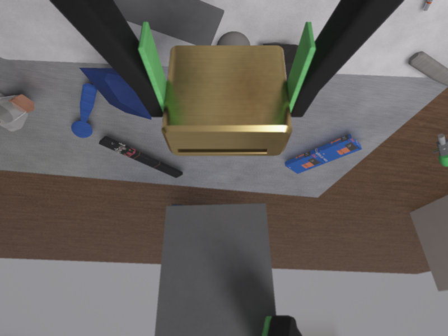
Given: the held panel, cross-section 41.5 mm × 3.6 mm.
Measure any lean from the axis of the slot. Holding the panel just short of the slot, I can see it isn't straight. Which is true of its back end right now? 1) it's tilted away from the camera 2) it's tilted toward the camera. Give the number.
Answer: 2

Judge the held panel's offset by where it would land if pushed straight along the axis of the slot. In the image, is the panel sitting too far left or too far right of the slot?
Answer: Left

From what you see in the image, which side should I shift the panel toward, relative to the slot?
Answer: The right
